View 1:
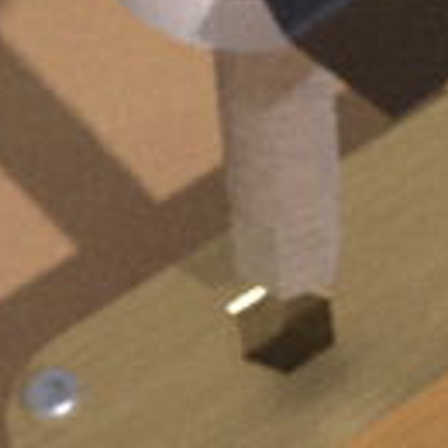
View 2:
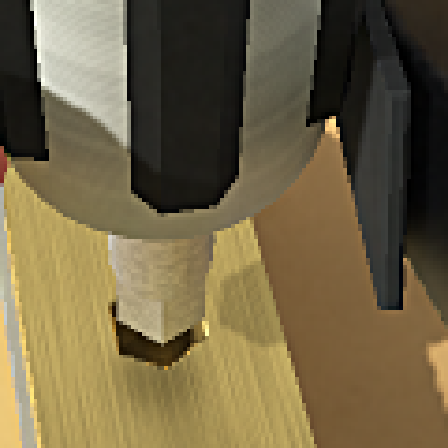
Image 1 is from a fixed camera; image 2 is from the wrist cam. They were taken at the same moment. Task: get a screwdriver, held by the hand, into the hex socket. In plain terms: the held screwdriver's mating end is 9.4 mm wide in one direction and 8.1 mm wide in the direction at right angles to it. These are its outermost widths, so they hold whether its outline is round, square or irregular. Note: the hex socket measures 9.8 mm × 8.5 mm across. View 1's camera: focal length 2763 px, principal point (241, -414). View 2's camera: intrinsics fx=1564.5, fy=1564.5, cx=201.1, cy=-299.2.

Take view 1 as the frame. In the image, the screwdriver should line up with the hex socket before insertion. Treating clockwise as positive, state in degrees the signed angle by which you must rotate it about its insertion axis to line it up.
-12.0°
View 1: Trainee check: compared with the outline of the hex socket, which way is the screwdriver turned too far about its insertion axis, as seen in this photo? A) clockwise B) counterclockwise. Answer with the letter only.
A
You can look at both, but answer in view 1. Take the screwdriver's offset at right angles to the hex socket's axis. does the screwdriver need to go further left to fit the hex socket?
yes
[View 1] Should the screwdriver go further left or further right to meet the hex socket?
left
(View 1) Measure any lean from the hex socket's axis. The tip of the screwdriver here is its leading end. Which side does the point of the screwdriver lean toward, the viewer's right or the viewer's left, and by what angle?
The viewer's left, 4.4°
